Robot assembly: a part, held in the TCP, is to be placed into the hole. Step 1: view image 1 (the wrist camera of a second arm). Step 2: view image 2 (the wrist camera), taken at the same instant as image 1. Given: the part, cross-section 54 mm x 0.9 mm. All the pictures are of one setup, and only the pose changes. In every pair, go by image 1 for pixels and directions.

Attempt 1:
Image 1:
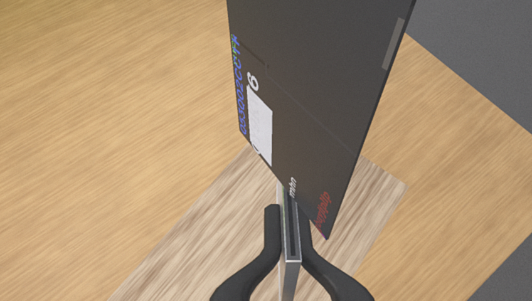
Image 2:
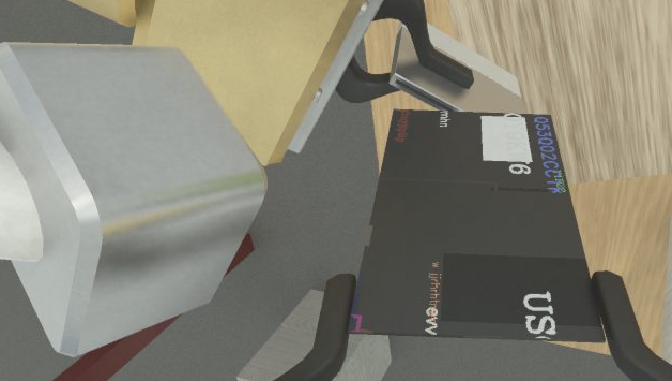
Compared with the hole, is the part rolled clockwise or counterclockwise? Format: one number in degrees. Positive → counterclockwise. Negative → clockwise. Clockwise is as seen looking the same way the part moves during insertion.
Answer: +31.4

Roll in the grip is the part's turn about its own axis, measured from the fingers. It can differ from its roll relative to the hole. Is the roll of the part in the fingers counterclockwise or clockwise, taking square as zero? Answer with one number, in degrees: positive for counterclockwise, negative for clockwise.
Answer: -1.2

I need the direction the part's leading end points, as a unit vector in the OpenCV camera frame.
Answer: [0.00, 0.67, 0.74]

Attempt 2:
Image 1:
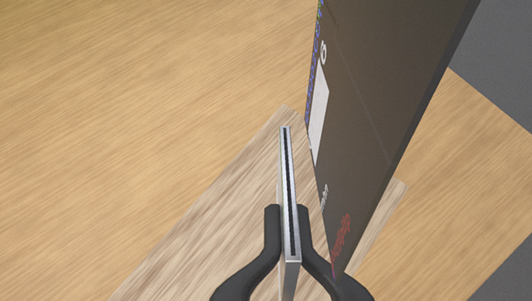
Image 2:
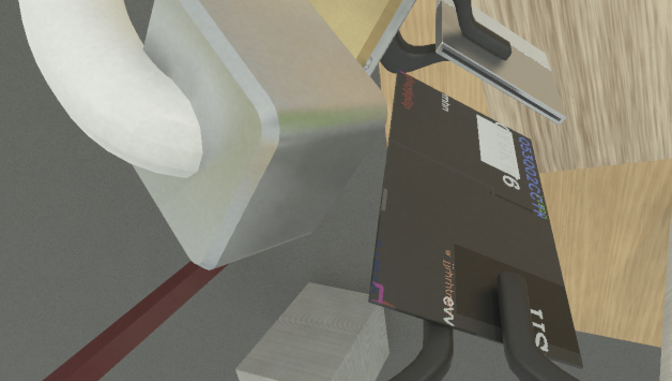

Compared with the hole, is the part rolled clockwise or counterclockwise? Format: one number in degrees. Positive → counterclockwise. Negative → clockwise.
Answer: +1.4

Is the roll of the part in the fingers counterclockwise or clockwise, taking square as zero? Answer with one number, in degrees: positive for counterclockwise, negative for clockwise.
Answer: -31.6

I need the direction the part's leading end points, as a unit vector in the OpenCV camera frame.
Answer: [0.00, 0.70, 0.72]

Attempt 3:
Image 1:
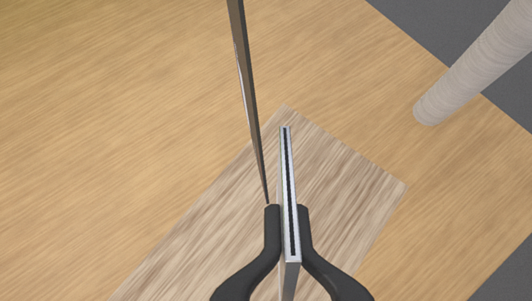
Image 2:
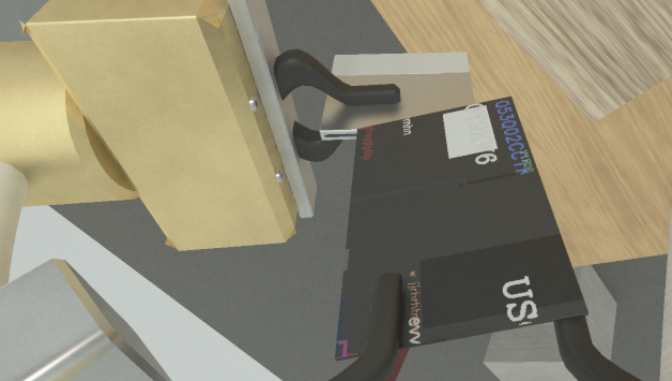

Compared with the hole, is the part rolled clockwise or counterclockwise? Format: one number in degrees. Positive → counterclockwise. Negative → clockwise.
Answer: +10.8

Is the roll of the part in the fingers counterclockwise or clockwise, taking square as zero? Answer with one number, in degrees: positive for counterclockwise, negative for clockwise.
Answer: +11.0

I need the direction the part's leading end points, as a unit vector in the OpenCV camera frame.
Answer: [0.08, 0.72, 0.69]
